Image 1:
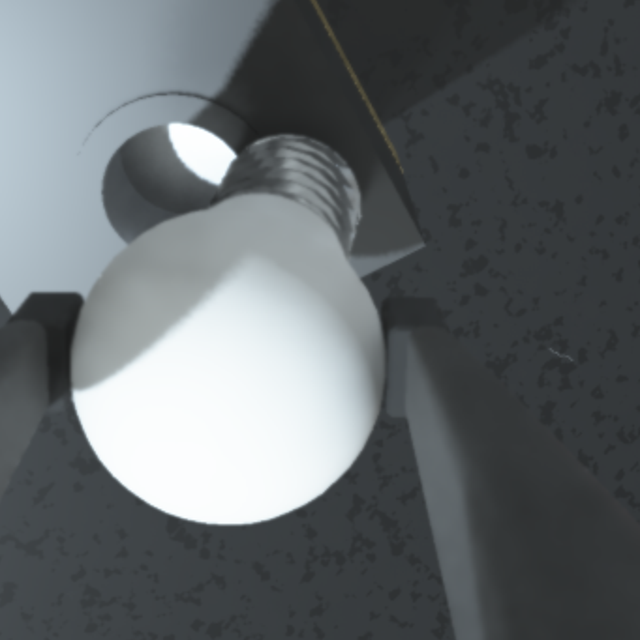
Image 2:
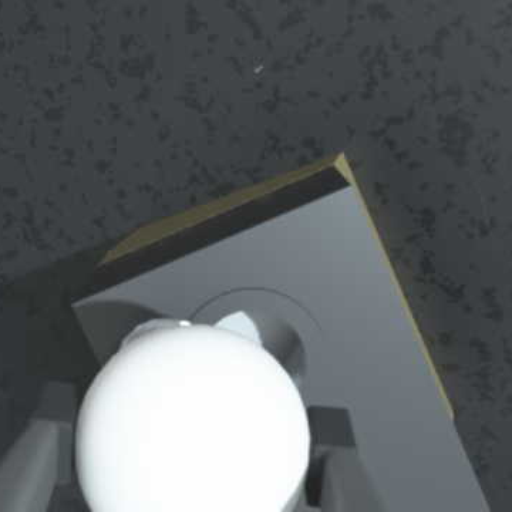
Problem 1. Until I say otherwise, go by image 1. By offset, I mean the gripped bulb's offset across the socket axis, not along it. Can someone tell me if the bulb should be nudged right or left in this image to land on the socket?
It should be nudged left.
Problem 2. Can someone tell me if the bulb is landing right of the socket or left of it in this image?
It's landing right of it.
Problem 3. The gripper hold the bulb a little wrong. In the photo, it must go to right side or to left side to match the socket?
Left side
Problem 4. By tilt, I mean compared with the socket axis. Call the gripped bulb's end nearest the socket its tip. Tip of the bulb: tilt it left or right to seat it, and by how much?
Left by 9°
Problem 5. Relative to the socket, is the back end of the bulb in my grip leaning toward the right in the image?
No
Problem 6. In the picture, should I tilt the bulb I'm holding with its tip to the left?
Yes
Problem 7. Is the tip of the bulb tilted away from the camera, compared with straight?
No
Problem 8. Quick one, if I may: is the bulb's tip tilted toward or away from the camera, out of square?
Toward
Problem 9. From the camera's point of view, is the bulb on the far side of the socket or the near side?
The near side
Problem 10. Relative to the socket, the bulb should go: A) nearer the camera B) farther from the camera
B
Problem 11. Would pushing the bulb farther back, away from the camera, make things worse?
No
